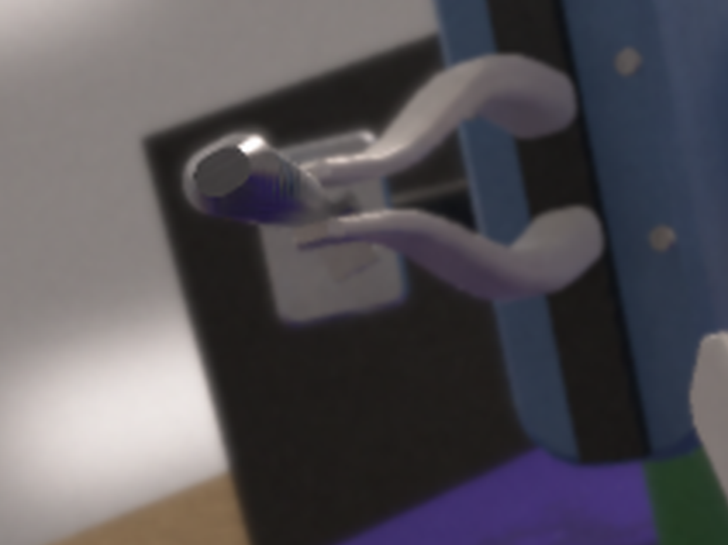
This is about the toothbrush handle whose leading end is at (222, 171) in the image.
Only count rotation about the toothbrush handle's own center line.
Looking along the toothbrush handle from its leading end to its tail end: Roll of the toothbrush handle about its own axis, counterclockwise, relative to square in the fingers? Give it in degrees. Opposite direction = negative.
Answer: 16
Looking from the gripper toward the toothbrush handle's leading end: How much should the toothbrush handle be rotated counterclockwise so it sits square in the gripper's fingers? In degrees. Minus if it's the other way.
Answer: 16
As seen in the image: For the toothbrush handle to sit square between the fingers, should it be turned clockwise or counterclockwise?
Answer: clockwise
